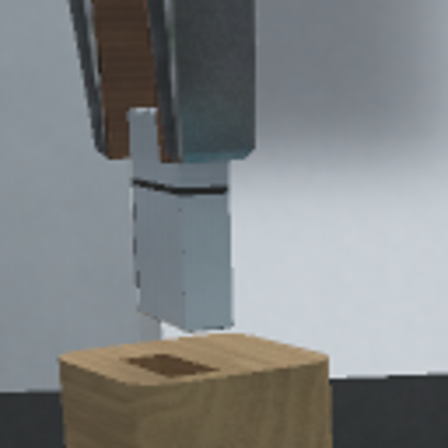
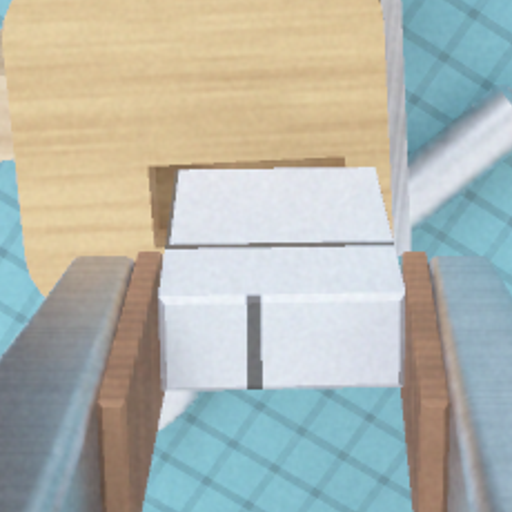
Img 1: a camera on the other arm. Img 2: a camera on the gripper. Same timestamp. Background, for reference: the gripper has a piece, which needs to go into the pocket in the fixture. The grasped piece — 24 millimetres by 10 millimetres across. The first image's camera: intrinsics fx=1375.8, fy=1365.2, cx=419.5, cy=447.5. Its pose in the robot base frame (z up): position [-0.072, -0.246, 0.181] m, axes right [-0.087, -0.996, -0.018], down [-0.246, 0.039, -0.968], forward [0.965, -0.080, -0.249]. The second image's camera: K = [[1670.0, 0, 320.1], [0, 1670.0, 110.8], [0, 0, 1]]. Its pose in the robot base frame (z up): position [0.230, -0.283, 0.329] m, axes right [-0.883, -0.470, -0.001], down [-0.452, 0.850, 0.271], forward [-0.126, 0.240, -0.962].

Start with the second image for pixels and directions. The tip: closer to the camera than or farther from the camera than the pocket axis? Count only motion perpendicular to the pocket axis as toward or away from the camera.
closer
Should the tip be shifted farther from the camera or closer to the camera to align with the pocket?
farther
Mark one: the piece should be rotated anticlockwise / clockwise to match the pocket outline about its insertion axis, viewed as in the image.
anticlockwise
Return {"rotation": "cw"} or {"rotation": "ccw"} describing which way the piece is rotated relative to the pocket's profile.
{"rotation": "cw"}
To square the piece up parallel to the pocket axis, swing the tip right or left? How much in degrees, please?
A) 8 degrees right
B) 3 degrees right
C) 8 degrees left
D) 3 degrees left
B
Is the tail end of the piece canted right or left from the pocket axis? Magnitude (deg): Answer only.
right, 3 degrees
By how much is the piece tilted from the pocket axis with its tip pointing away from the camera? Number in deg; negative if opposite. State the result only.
0
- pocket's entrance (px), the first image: [168, 365]
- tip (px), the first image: [185, 321]
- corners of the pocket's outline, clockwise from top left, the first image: [117, 359], [165, 353], [221, 370], [170, 377]
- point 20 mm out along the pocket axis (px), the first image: [161, 267]
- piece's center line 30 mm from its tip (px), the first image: [178, 170]
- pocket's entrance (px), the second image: [249, 202]
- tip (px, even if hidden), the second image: [275, 206]
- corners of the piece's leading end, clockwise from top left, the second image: [180, 173], [369, 170], [368, 238], [182, 241]
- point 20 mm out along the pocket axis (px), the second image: [241, 258]
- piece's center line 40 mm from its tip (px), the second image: [282, 338]
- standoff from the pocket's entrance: 0.93 cm
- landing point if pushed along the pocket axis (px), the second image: [277, 182]
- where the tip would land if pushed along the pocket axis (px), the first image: [187, 366]
